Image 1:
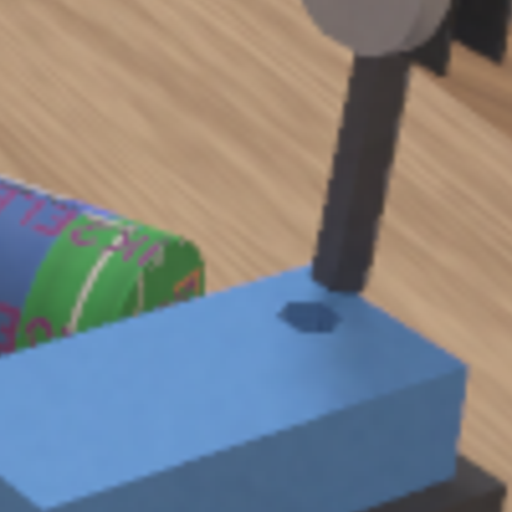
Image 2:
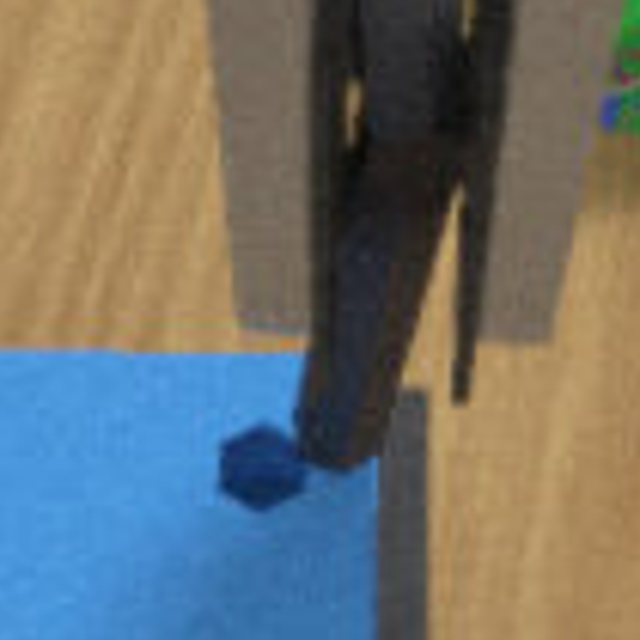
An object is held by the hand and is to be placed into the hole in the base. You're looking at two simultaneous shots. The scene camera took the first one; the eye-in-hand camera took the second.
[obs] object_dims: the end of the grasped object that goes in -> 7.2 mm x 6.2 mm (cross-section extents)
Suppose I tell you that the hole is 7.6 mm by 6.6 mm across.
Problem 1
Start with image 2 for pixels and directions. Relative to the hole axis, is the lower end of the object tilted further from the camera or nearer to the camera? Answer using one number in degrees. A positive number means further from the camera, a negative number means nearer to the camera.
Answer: -1

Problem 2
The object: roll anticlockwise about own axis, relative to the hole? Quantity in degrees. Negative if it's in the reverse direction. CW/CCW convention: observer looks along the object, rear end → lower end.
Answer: 6

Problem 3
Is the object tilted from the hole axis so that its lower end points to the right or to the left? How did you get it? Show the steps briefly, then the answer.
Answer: Lower end at (335, 436)
30 mm back along its center line: (388, 222)
If it were straight, that would be at (328, 229)
The difference has a component of 60.6 px to the right
At about 16.07 px/mm, that's 60.6 / 16.07 = 3.8 mm
Its rear end leans asin(3.8 / 30) = 7° that way, so its lower end points to the left
=> left

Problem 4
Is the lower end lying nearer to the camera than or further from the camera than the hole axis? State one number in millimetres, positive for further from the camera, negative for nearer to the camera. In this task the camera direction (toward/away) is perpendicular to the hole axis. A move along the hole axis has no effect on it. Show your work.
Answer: Image 2: lower end at (335, 436), hole at (262, 467)
Image 1: lower end at (338, 283), hole at (309, 317)
Let g be the gap along the axis, d the offset away from image 2's camera, and s the offset to the right in image 2
s ≈ 5.6 mm
In image 2 it looks 1.7 mm out along the axis: 0.42 g + 0.91 d - 0.04 s = 1.7
In image 1 it looks 4.1 mm out along the axis: 0.88 g + 0.3 d + 0.36 s = 4.1
Solving: g = 2.0 mm, d = 1.2 mm
=> 1.2
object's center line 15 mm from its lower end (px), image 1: (363, 159)
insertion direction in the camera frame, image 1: [-0.09, 0.94, 0.32]
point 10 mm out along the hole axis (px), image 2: (255, 408)
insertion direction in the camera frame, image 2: [-0.10, 0.42, 0.90]
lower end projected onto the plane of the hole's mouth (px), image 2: (336, 448)
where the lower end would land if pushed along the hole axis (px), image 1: (336, 299)

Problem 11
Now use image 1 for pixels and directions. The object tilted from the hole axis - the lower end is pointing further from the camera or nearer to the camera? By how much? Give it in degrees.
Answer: nearer, 6 degrees
